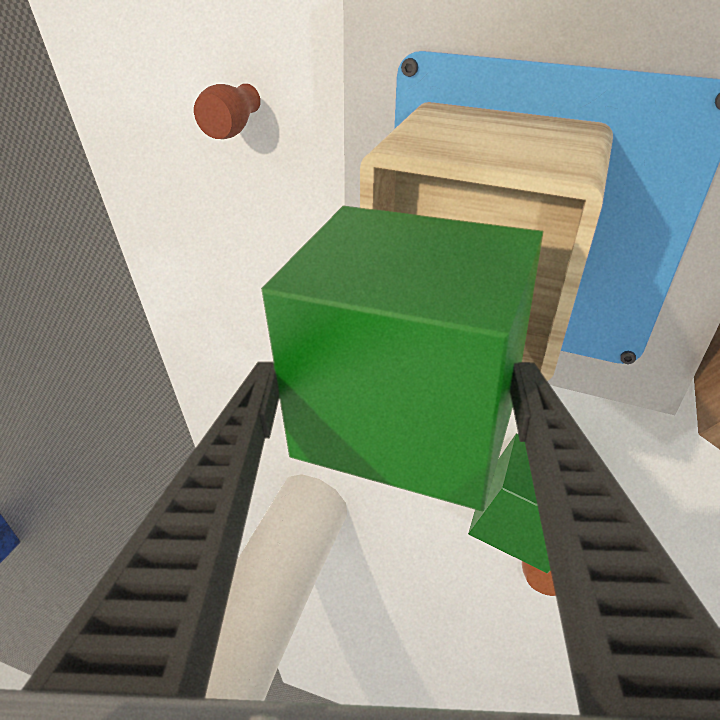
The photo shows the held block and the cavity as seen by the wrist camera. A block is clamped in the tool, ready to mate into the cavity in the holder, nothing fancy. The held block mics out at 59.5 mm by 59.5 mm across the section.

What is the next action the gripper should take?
Twist the block 3° clockwise, as seen from its tail end. Move the block 3.9 mm to the right. Then guide it straight in.
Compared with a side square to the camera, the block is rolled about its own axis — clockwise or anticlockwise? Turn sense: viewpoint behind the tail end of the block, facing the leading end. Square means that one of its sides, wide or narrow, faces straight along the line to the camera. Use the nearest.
anticlockwise
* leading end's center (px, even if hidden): (434, 303)
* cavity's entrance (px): (461, 275)
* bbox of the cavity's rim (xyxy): [369, 166, 586, 372]
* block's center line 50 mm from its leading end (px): (381, 402)
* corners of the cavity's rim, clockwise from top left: (373, 166), (586, 199), (540, 372), (369, 332)
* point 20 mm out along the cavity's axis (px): (446, 306)
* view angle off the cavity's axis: 32°
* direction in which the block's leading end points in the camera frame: [0.37, -0.58, 0.72]
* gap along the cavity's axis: 19.2 mm
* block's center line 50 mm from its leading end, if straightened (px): (382, 402)
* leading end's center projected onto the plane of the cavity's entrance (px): (449, 274)
